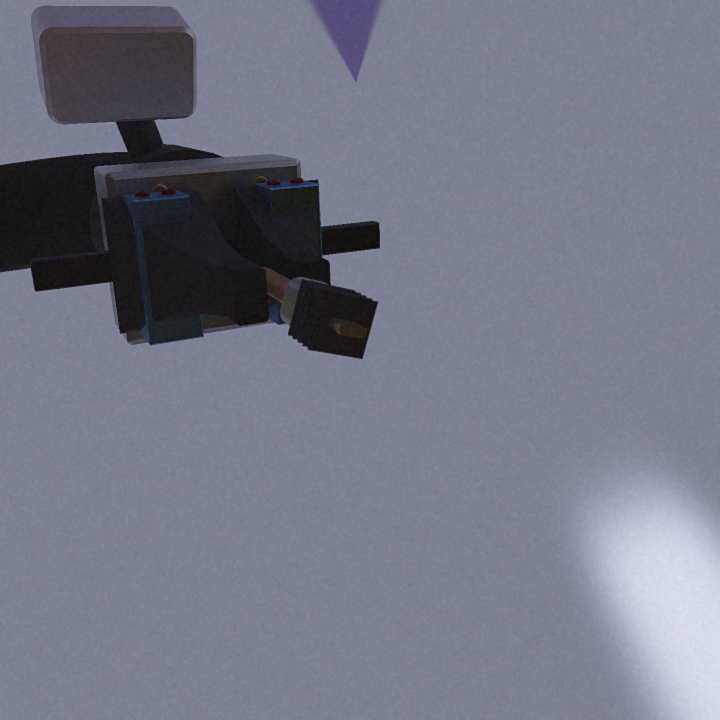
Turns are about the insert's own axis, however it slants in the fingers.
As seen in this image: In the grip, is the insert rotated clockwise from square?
Yes
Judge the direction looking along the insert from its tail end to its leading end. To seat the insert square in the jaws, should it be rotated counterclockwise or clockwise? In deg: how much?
19° clockwise
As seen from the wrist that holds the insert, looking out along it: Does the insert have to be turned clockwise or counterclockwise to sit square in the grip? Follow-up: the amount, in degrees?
19° clockwise
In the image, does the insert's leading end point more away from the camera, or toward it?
Toward
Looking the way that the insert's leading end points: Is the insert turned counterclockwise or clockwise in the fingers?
Counterclockwise
